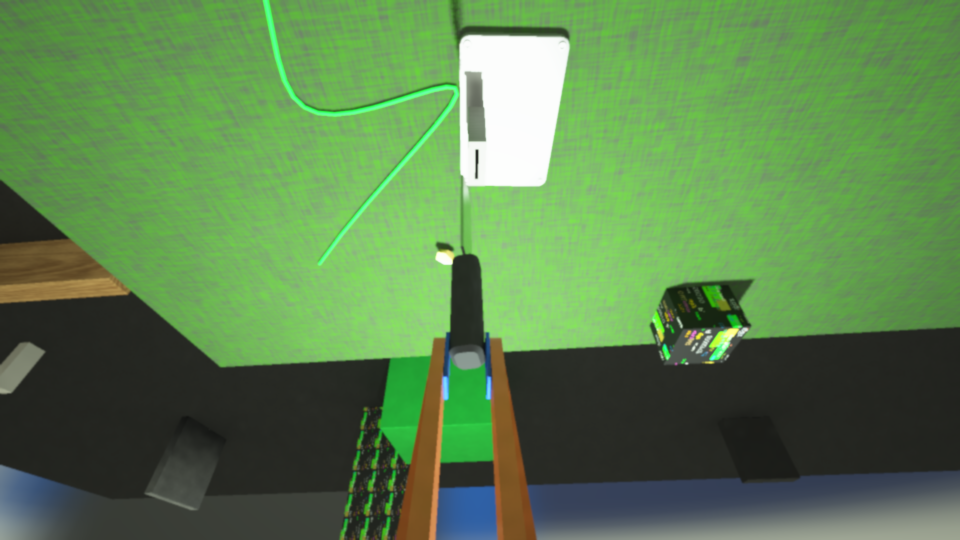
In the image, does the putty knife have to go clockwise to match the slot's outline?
Yes.
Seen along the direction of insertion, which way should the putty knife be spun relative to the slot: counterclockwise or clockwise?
It should be spun clockwise.
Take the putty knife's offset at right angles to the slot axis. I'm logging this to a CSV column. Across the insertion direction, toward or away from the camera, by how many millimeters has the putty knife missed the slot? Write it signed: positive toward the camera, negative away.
4.4
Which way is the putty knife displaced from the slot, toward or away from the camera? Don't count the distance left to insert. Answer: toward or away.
toward
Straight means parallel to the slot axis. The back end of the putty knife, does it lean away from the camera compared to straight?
No
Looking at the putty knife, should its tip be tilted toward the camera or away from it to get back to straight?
toward
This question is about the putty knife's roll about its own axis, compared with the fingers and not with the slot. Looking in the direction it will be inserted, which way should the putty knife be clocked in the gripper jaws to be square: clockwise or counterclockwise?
Clockwise
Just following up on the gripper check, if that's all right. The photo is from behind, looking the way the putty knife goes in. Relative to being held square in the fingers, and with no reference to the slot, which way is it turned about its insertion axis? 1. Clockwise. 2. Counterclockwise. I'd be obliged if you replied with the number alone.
2
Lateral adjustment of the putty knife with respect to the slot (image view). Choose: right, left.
Right
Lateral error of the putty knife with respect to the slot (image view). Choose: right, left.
Left
